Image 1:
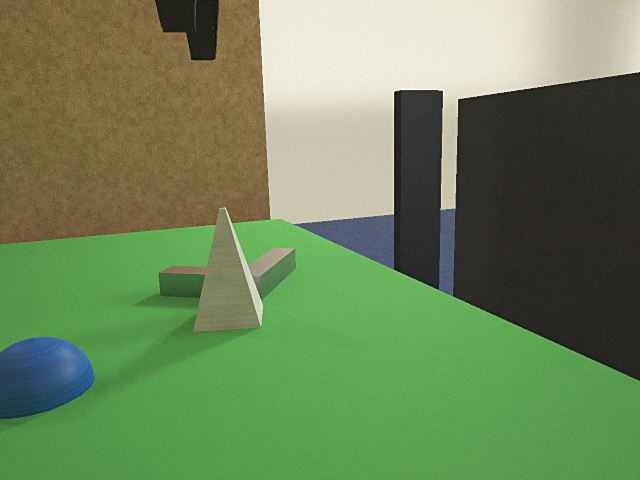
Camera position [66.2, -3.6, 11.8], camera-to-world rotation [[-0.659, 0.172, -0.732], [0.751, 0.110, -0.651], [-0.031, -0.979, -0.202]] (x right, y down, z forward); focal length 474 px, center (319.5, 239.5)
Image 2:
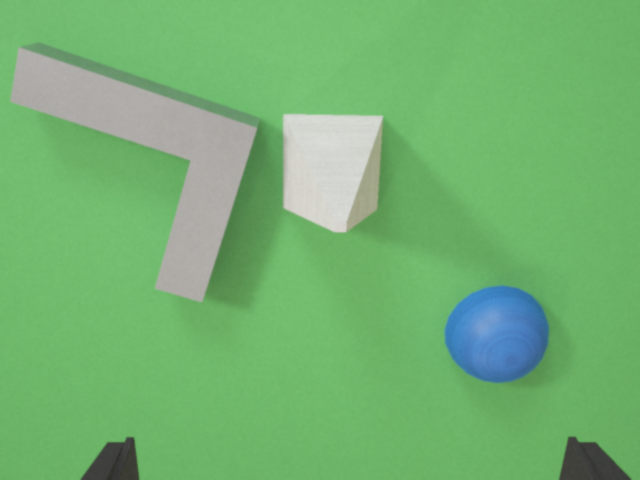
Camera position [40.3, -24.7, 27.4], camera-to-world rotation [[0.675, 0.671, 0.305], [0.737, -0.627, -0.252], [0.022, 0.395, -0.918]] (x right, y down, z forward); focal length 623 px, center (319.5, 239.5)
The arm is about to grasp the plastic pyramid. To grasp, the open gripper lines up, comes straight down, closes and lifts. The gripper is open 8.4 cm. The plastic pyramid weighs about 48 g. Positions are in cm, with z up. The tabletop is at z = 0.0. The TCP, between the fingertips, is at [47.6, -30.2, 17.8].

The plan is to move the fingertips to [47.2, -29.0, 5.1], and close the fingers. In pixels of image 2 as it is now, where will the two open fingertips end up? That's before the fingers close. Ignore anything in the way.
[233, 200] and [454, 202]

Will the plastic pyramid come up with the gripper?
Yes.

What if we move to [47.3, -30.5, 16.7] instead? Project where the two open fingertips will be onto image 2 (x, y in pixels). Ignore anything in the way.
[131, 431] and [520, 431]

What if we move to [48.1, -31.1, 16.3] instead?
[144, 456] and [513, 456]

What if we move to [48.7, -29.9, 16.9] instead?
[200, 459] and [585, 459]

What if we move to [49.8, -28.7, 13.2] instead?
[280, 359] and [588, 360]

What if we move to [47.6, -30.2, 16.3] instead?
[156, 419] and [534, 419]
